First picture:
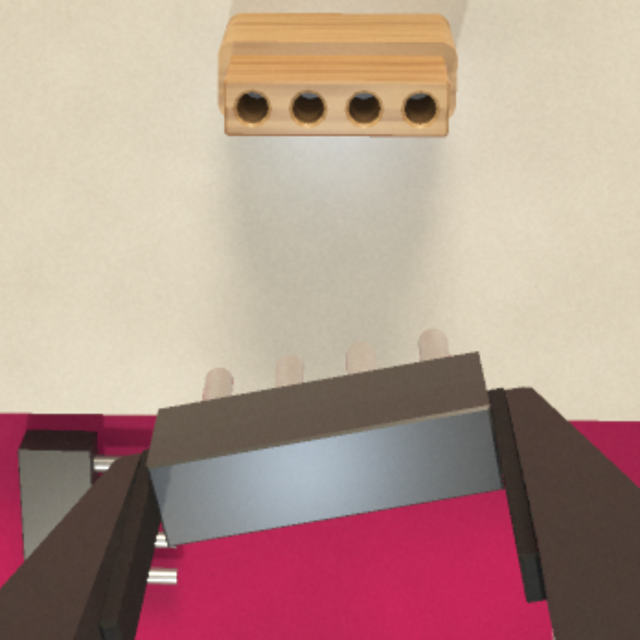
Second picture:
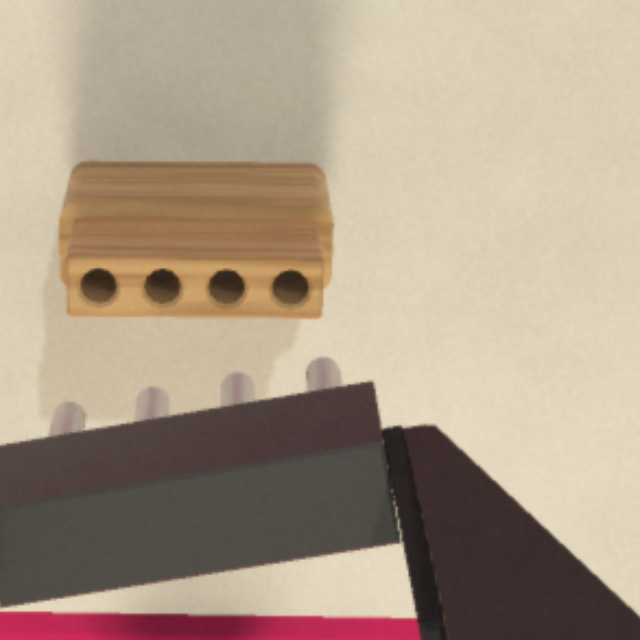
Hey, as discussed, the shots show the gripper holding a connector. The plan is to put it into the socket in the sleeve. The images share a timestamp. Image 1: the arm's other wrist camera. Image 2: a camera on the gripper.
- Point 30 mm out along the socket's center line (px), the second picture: (191, 373)
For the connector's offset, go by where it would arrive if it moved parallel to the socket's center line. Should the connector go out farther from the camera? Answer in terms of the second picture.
Yes
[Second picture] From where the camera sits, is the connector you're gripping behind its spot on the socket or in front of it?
In front
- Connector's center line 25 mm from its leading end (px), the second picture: (188, 507)
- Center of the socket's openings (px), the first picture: (336, 109)
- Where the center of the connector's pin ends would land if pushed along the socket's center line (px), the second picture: (200, 199)
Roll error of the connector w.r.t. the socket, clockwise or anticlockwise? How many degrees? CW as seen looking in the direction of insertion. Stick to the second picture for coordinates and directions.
Anticlockwise, 12°
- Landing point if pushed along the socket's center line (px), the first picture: (331, 186)
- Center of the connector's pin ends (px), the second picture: (195, 395)
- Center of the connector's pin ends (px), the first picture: (325, 361)
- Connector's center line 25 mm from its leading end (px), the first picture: (325, 460)
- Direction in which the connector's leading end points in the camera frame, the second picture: [0.06, -0.38, 0.92]
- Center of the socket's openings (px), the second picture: (194, 287)
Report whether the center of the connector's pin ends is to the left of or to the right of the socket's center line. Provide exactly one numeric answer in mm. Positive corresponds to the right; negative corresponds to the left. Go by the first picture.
-0.4
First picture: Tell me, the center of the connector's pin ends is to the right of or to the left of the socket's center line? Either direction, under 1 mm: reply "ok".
ok
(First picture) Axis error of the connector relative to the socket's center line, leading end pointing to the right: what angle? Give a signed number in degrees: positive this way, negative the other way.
-1
